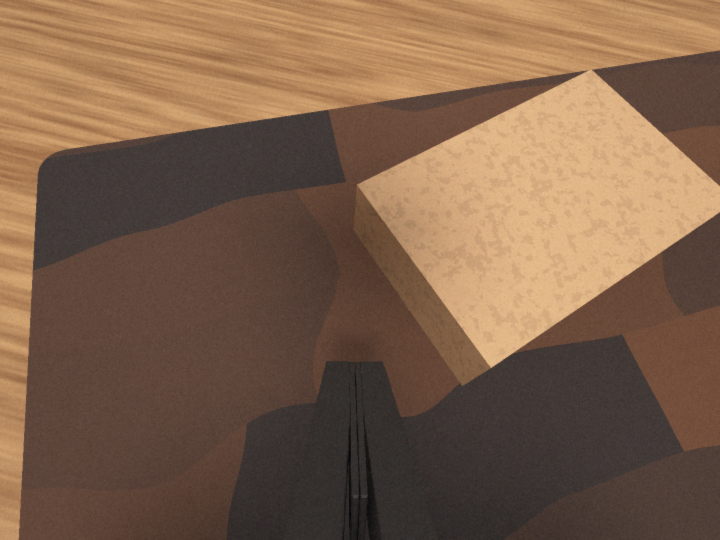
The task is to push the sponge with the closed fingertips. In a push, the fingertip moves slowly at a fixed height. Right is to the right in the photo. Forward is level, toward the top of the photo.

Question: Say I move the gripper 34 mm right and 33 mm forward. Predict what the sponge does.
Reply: It slides along with almost no turn.

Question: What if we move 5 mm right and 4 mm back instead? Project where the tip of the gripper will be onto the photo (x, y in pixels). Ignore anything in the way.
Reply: (375, 400)

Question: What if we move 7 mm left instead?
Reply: (324, 384)

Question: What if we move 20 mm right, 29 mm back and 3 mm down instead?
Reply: (442, 517)

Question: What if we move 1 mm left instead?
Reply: (347, 384)
